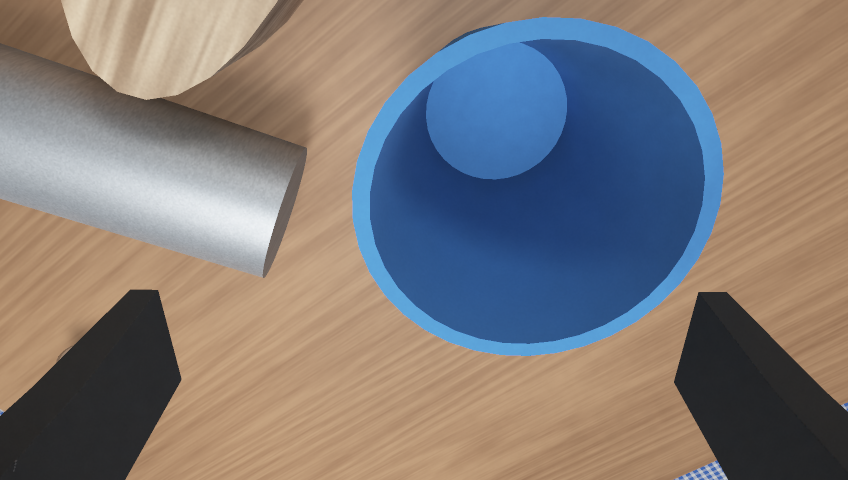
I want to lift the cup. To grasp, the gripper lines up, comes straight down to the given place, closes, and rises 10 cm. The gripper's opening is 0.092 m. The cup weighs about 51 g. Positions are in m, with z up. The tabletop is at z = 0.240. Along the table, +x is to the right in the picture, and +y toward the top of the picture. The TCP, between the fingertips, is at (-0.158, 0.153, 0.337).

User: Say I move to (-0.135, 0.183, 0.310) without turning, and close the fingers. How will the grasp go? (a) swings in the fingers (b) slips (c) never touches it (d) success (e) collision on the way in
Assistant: d
